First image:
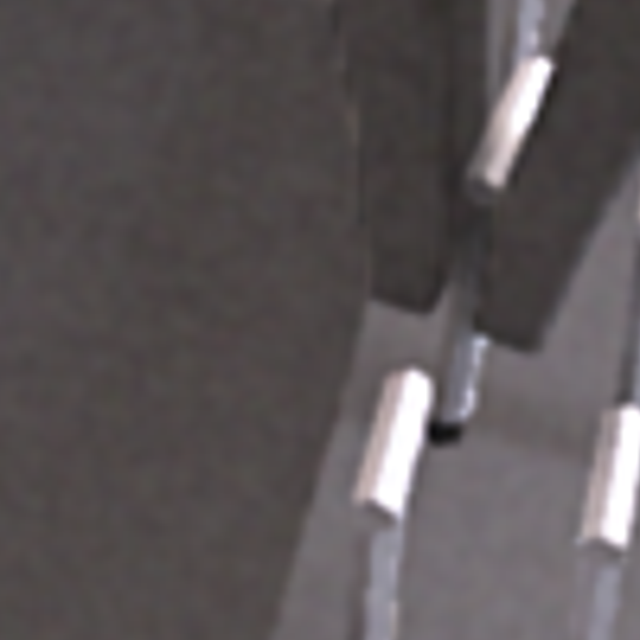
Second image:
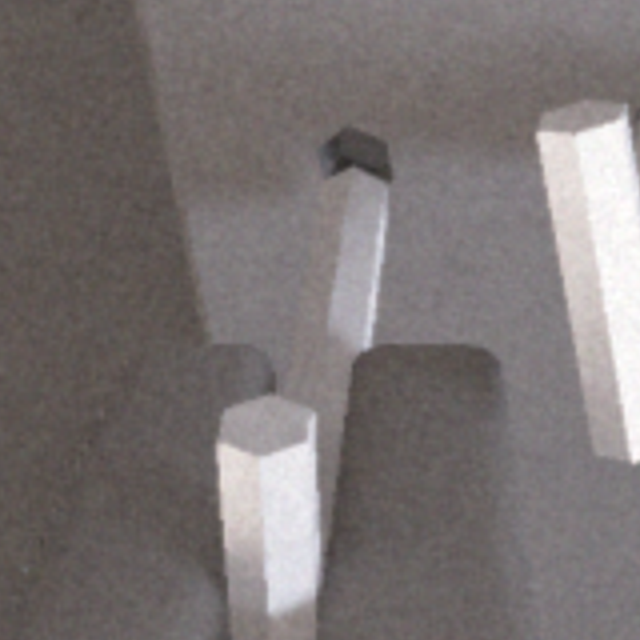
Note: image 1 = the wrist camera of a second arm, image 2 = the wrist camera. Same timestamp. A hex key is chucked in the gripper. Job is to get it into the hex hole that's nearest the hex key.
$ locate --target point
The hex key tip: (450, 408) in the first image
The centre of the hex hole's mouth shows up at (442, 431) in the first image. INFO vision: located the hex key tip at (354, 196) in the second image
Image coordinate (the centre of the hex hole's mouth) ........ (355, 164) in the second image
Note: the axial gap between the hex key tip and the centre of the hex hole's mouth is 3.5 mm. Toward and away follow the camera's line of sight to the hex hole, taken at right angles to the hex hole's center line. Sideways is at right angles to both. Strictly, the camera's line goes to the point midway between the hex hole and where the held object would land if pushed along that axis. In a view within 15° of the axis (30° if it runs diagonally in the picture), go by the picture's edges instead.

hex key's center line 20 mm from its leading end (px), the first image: (473, 274)
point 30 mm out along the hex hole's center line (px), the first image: (464, 178)
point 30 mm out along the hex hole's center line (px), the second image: (215, 446)
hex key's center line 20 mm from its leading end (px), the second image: (315, 450)
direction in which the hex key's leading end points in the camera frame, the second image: [0.02, -0.40, 0.91]
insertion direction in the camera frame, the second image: [0.12, -0.24, 0.96]
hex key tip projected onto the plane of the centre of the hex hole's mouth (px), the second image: (367, 169)
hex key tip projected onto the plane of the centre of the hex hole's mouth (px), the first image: (447, 435)

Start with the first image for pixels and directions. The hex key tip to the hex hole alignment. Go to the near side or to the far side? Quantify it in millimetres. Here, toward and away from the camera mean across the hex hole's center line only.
far side, 0.4 mm

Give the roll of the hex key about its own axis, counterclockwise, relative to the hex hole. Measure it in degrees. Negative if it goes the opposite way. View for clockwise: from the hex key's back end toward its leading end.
-10

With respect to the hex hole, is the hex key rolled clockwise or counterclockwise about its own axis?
clockwise

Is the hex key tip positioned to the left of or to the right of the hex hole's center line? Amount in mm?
right, 0.5 mm

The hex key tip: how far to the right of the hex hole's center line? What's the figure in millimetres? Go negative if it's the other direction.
0.5

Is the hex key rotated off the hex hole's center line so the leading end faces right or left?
left

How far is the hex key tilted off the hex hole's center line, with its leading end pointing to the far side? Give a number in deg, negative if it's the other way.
11
